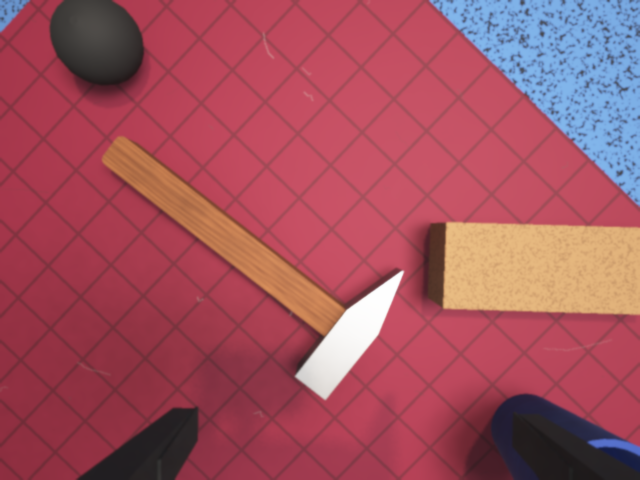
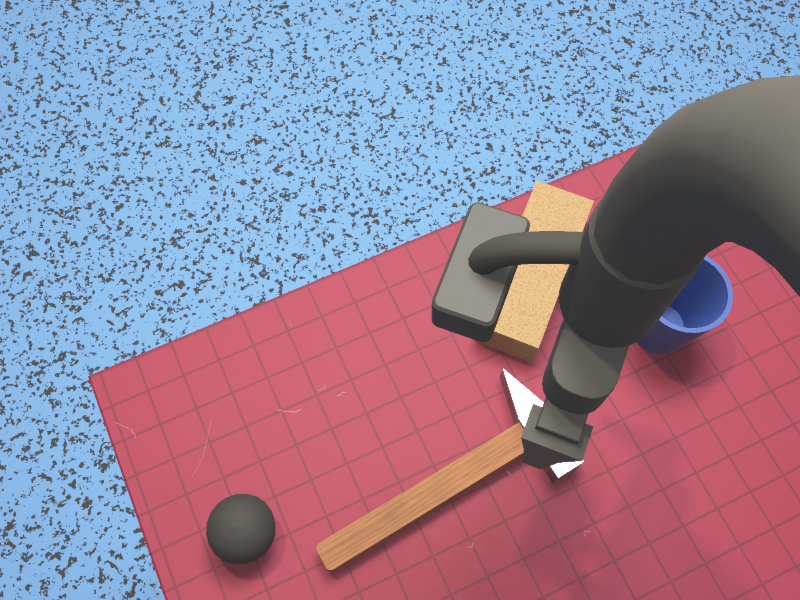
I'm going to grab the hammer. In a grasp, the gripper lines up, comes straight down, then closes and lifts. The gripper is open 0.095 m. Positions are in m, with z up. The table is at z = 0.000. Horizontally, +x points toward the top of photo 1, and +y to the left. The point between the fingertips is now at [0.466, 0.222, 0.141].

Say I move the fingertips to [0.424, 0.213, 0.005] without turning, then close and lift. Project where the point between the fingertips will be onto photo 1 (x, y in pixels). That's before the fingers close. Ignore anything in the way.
[352, 387]

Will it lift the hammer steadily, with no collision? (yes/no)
no
